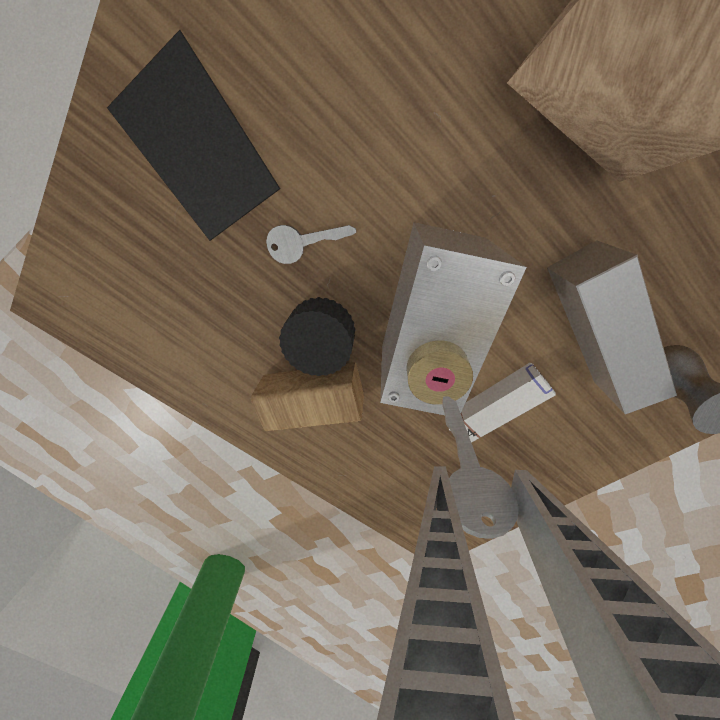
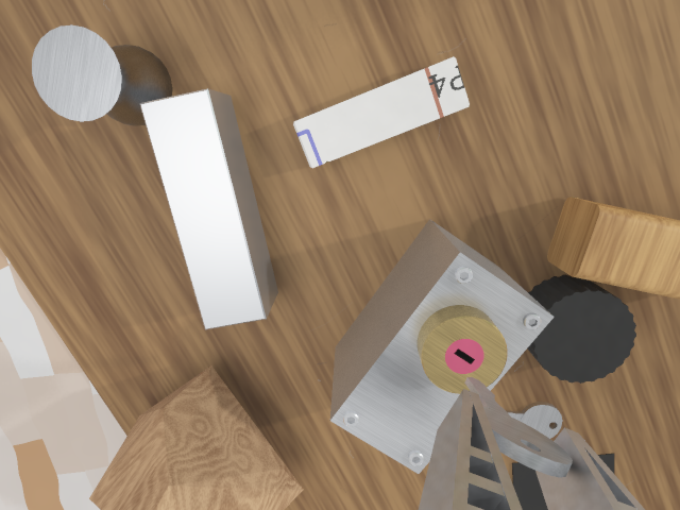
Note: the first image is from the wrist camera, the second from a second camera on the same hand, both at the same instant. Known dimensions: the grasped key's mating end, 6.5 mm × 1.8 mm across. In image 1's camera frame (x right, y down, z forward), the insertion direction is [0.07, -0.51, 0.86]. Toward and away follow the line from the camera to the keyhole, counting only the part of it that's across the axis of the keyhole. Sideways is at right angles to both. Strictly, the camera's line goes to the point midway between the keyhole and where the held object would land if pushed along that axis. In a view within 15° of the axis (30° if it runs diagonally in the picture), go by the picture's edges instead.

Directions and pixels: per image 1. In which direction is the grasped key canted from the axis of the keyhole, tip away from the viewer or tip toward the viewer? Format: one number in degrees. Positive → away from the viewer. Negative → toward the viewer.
-13

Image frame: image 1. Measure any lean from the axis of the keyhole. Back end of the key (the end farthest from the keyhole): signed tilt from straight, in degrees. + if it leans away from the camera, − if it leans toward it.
13°
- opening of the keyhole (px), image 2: (464, 356)
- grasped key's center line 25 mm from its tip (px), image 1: (464, 453)
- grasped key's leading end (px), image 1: (445, 397)

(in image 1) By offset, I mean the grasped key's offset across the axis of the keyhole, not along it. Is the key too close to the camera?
Yes.

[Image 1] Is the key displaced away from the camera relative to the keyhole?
No
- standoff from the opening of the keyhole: 14.2 mm

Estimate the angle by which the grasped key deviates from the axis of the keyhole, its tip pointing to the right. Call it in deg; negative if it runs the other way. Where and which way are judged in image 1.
-4

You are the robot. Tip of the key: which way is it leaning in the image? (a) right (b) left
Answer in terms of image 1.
b
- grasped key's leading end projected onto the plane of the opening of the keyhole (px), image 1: (440, 378)
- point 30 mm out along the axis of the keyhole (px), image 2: (491, 409)
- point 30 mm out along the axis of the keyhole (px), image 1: (451, 427)

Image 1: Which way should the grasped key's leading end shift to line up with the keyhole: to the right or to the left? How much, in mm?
left, 0.3 mm

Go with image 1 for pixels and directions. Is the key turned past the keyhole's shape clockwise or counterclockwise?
counterclockwise

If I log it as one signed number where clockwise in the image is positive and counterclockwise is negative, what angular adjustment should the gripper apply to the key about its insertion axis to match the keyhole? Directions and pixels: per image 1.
12°
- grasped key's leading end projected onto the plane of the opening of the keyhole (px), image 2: (463, 358)
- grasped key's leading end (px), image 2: (474, 381)
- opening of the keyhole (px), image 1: (440, 379)

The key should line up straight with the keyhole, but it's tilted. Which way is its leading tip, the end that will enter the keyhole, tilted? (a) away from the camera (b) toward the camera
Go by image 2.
a
